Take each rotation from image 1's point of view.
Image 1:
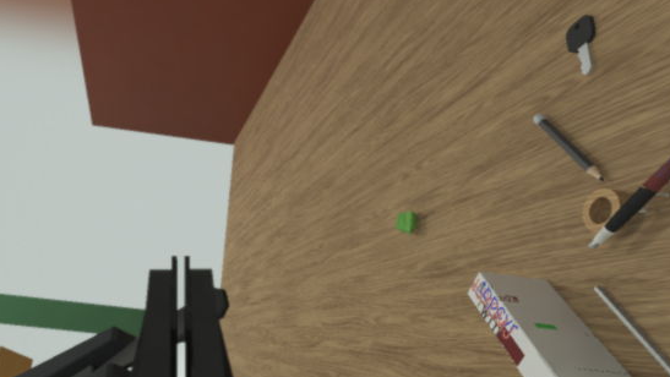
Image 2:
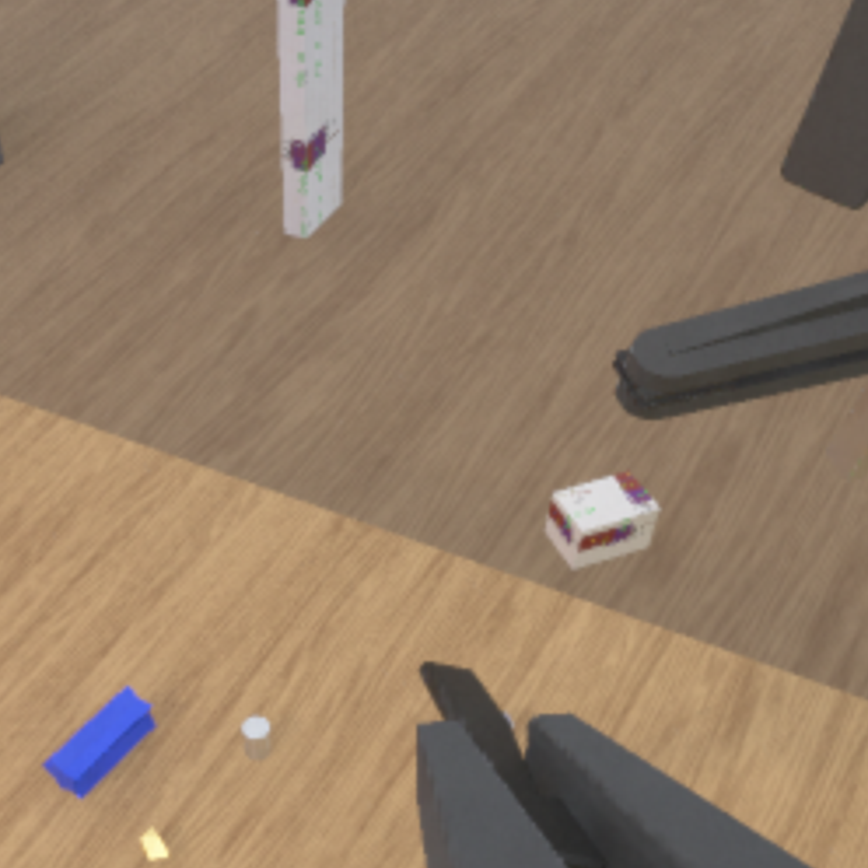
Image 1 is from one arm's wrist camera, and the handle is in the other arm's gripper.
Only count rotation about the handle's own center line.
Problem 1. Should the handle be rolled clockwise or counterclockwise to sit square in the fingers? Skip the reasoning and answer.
clockwise

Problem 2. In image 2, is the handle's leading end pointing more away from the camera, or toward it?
away

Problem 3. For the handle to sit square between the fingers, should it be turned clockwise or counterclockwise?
clockwise
